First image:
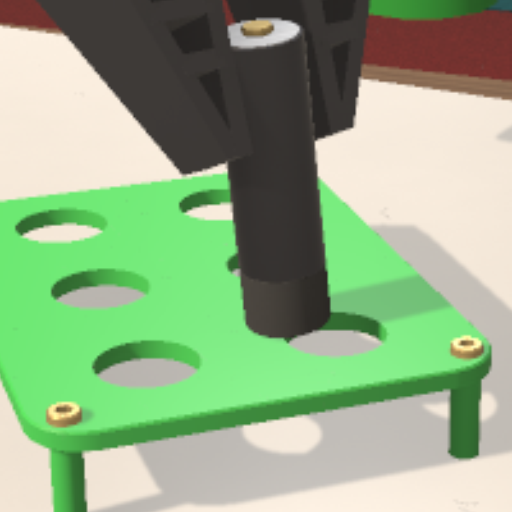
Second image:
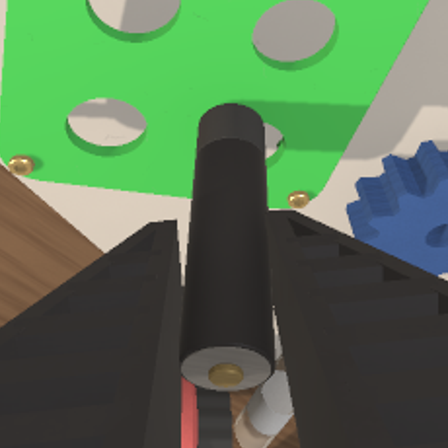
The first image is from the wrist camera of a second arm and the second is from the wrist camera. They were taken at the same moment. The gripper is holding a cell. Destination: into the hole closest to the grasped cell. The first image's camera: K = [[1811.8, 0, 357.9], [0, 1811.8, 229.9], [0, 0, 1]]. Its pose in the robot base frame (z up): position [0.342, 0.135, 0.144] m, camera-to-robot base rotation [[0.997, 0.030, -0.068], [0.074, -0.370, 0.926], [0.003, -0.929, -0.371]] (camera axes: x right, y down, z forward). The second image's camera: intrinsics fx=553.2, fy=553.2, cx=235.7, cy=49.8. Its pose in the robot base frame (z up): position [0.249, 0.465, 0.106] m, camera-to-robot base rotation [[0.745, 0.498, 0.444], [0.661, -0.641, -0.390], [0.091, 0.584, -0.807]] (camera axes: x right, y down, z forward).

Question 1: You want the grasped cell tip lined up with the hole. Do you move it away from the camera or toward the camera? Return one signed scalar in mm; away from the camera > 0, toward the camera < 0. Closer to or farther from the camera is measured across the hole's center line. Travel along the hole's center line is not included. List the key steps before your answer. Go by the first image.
The first image: tip at [288, 319], hole at [335, 333]
The second image: tip at [231, 126], hole at [247, 148]
Let g be the gap along the axis, d the offset away from the first image's camera, and s the offset to the right in the first image
s ≈ -7.7 mm
In the first image it looks 2.5 mm out along the axis: 0.91 g + 0.42 d + 0.01 s = 2.5
In the second image it looks -5.2 mm out along the axis: 0.72 g - 0.51 d + 0.47 s = -5.2
Solving: g = 0.8 mm, d = 4.3 mm
Final answer: -4.3
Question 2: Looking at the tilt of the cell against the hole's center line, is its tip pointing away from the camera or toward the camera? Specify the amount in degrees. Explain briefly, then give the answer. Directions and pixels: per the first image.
If it were straight, the cell would be seen about 65° from end-on
It's seen about 62° from end-on
Its rear end leans 65 - 62 = 3° toward the camera, so its tip points away from the camera
Final answer: Away, 3°
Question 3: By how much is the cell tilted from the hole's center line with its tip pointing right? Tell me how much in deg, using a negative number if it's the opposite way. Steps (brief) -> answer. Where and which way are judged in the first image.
Tip at [288, 319]
50 mm back along its center line: [257, 32]
If it were straight, that would be at [284, 26]
The difference has a component of 26.5 px left
At about 6.47 px/mm, that's 26.5 / 6.47 = 4.1 mm
Its rear end leans asin(4.1 / 50) = 5° that way, so its tip points right
Final answer: 5
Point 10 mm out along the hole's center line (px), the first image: [335, 277]
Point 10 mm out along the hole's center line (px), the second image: [253, 183]
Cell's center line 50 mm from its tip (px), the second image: [226, 370]
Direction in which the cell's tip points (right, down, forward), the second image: [0.01, -0.58, 0.81]
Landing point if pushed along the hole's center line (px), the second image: [231, 124]
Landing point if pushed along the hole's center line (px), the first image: [288, 323]
